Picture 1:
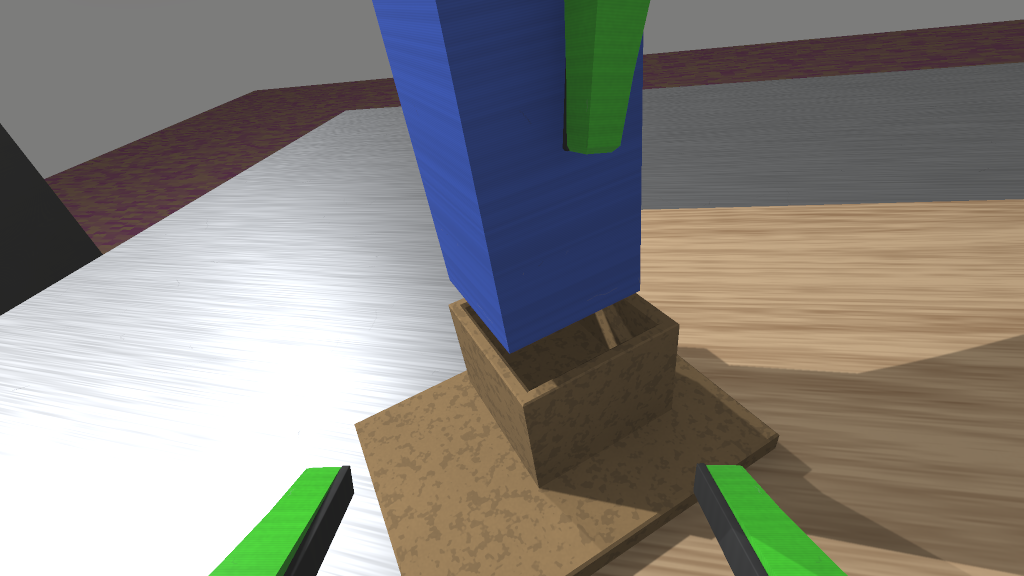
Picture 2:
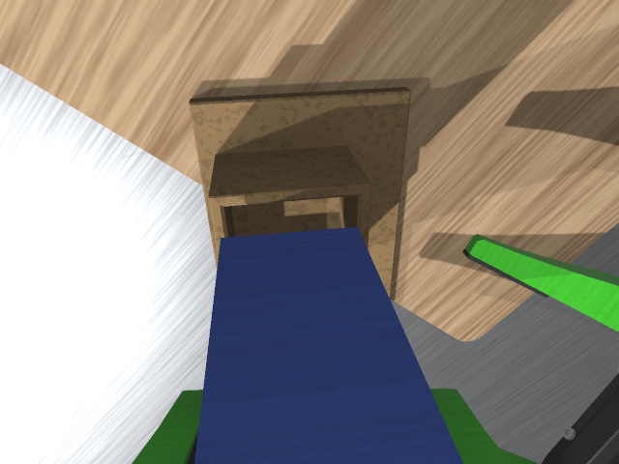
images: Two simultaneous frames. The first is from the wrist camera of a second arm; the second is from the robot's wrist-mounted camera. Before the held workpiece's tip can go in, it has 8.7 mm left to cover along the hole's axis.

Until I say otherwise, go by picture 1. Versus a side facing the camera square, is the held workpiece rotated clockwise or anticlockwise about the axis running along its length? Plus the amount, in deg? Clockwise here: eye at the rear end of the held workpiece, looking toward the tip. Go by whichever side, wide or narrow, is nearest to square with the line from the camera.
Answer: Anticlockwise, 26°
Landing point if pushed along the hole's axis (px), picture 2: [289, 266]
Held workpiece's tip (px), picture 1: [539, 288]
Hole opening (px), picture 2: [295, 258]
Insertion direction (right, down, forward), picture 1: [0.14, 0.80, 0.59]
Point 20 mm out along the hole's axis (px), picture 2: [303, 300]
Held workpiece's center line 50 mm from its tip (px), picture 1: [510, 92]
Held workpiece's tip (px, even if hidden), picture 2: [292, 284]
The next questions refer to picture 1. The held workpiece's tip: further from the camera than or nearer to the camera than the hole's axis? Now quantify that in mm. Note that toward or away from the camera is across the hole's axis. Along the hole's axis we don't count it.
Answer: Further, 0.3 mm
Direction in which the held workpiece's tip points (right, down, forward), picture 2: [-0.12, -0.51, 0.85]
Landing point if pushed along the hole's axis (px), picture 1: [542, 313]
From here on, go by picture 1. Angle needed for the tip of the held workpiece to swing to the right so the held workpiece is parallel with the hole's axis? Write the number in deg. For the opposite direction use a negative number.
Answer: 0
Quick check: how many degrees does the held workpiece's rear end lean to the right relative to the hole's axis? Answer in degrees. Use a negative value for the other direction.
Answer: 0
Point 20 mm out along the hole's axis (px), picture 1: [547, 251]
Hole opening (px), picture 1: [554, 312]
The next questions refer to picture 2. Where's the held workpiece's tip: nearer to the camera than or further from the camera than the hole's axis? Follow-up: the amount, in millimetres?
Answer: Further, 2.7 mm
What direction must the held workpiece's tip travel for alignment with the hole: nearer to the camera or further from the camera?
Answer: Nearer
